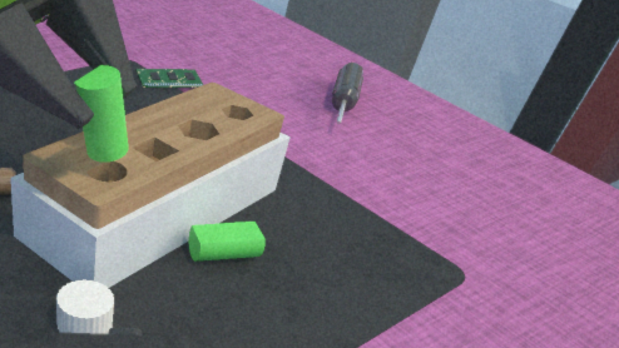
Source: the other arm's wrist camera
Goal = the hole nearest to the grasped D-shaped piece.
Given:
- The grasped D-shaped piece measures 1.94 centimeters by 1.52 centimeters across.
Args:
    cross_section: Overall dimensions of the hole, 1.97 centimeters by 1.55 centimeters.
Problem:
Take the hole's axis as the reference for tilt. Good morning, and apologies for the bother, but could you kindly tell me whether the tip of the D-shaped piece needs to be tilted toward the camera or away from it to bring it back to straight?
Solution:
Toward

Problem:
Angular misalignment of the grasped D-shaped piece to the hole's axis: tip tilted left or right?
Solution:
right

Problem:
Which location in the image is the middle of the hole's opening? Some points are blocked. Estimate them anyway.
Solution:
[106, 170]

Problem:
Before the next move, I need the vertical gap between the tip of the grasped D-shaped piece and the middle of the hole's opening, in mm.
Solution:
12.1

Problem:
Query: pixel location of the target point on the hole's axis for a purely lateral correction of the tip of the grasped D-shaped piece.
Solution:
[108, 147]

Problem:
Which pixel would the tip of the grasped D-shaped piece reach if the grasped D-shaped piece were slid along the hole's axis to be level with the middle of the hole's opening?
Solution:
[106, 172]

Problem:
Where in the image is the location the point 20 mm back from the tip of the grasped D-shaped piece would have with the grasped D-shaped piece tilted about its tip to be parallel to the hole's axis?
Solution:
[110, 108]
